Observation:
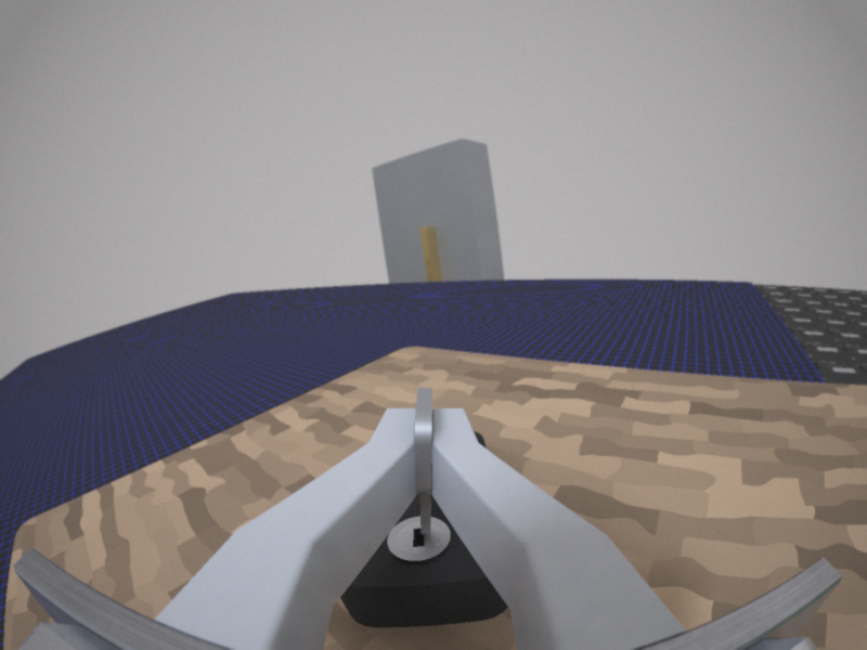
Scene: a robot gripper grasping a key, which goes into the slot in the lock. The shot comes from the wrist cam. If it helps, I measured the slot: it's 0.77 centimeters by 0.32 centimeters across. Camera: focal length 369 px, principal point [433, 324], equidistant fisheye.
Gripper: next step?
Swing the key's top 8° to the left, pivoting on its bottom. Move the key 2.4 mm to the left and 1.2 mm nearer to the camera. Then slide it straight in.
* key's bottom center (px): [426, 532]
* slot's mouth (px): [418, 537]
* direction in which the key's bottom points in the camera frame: [0.00, 0.97, 0.23]
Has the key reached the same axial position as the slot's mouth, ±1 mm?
yes
